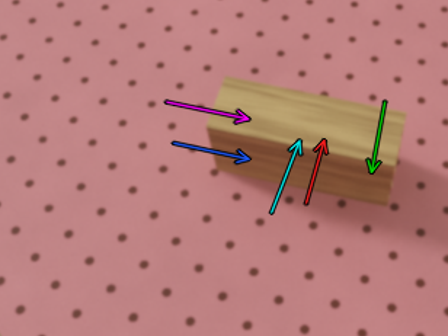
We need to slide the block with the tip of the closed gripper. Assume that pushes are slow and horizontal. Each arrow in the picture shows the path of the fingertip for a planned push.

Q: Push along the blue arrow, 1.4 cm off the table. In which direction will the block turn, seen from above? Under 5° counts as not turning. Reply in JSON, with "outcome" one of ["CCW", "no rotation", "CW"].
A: {"outcome": "CCW"}

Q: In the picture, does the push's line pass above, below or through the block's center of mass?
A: Below it

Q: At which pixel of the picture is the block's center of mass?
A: (307, 142)

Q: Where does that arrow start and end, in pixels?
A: From (173, 143) to (248, 159)
